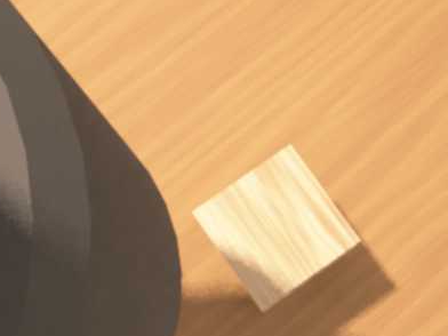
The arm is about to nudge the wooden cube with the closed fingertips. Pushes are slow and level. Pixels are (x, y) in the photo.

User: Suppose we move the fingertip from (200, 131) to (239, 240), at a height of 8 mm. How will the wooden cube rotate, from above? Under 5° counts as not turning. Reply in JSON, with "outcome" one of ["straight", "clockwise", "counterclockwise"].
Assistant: {"outcome": "counterclockwise"}
